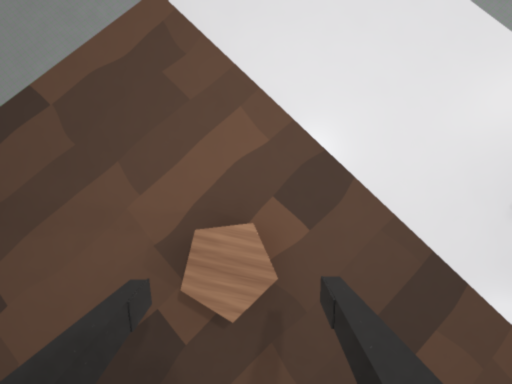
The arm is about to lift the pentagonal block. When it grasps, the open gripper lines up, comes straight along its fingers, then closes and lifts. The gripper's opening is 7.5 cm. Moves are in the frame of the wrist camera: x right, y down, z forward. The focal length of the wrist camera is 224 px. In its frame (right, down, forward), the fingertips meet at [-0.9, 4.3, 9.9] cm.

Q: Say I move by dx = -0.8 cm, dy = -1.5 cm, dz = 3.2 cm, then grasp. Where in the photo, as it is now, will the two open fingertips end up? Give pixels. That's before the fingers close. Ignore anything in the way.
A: [162, 241] and [290, 239]

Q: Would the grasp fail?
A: Yes
